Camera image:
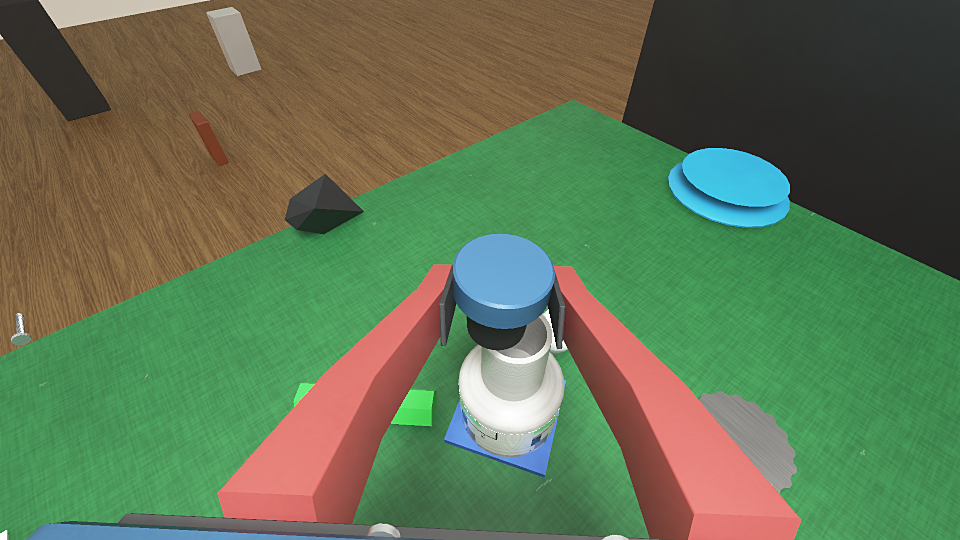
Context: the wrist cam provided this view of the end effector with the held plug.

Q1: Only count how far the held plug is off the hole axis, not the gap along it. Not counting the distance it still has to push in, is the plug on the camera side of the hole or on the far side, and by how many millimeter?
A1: On the camera side, 5.6 mm.
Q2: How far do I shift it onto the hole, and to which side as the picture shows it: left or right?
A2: 9.8 mm to the right
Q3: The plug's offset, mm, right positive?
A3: -9.8 mm
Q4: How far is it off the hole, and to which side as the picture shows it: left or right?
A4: 9.8 mm to the left
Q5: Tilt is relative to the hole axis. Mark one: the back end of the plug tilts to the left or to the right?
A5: right
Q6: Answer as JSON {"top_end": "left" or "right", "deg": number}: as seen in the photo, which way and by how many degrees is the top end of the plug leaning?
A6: {"top_end": "right", "deg": 3.0}
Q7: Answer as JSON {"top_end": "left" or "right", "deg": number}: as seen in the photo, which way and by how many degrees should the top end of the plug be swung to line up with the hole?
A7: {"top_end": "left", "deg": 3.0}
